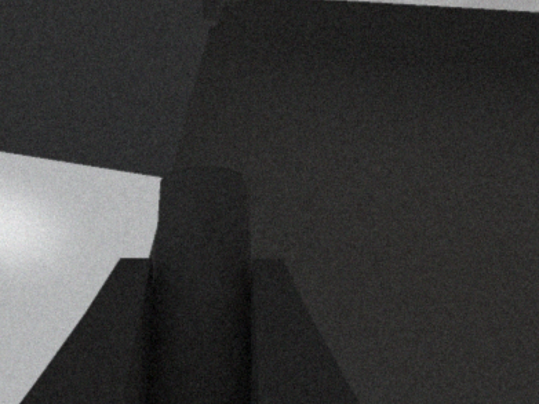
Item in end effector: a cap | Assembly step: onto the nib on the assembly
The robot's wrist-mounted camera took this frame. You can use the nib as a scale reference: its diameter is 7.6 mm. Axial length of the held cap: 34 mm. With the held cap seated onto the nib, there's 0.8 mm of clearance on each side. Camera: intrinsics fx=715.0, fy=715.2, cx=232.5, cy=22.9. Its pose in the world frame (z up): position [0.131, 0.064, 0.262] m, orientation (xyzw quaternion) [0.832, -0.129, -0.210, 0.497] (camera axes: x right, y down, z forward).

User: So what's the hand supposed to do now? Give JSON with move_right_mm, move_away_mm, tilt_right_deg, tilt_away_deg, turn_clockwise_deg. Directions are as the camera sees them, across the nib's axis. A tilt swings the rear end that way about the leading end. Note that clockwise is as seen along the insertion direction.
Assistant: {"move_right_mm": -3.0, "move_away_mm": -1.7, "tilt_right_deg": -7, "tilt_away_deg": 6, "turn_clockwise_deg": 0}
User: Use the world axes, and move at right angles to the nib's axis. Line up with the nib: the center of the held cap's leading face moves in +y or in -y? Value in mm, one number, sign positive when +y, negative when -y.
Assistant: 3.0
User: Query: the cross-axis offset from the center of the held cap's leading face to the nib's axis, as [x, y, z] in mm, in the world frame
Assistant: [-1.7, 3.0, 0.2]
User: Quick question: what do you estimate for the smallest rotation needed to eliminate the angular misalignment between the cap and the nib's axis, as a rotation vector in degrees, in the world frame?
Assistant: [1, -9, 0]
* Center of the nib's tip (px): (209, 22)
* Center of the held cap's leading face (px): (205, 181)
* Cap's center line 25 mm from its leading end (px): (199, 395)
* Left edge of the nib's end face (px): (201, 21)
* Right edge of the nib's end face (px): (217, 23)
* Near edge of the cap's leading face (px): (207, 165)
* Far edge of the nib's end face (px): (209, 26)
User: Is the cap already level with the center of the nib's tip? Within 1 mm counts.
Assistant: No
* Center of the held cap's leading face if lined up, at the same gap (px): (183, 174)
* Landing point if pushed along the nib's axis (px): (229, 31)
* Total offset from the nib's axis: 3.4 mm
